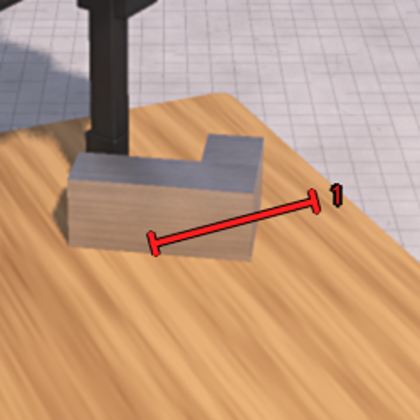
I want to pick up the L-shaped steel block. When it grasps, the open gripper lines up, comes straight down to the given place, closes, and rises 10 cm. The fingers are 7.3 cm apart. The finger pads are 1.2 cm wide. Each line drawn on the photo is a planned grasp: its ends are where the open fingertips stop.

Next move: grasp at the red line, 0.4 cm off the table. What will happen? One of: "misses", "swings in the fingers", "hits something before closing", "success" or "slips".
hits something before closing
